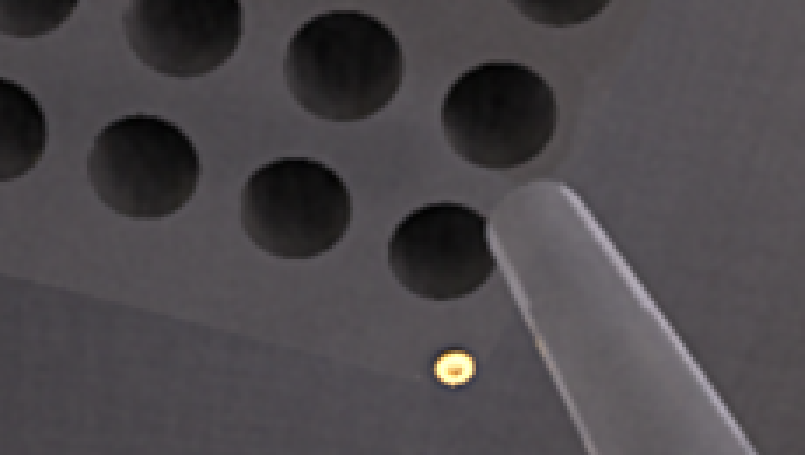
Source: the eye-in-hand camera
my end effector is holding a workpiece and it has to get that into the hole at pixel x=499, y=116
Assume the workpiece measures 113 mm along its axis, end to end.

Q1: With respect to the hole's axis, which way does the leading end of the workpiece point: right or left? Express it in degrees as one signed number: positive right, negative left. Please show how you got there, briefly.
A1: Leading end at [536, 225]
50 mm back along its center line: [635, 394]
If it were straight, that would be at [592, 423]
The difference has a component of 49.2 px right
At about 9.07 px/mm, that's 49.2 / 9.07 = 5.4 mm
Its tail end leans asin(5.4 / 50) = 6° that way, so its leading end points left
Answer: -6
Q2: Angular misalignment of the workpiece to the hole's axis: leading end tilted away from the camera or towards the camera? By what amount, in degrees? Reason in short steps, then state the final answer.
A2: If it were straight, the workpiece would be seen about 27° from end-on
It's seen about 25° from end-on
Its tail end leans 27 - 25 = 2° towards the camera, so its leading end points away from the camera
Answer: Away, 2°
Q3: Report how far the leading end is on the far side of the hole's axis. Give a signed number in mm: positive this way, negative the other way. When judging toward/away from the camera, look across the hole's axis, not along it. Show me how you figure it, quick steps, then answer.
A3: Leading end at [536, 225], hole at [499, 116]
Gap along the axis ≈ 17.0 mm
Pushed straight in, it lands at [522, 179]
Its miss has a component of 66.7 px away from the camera
Scale that way ≈ 5.87 px/mm
Offset = 66.7 / 5.87 = 11.4 mm
Answer: 11.4
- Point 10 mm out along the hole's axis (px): [506, 139]
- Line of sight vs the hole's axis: 21°
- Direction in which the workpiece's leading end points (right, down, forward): [-0.14, -0.56, 0.82]
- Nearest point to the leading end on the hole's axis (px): [511, 158]
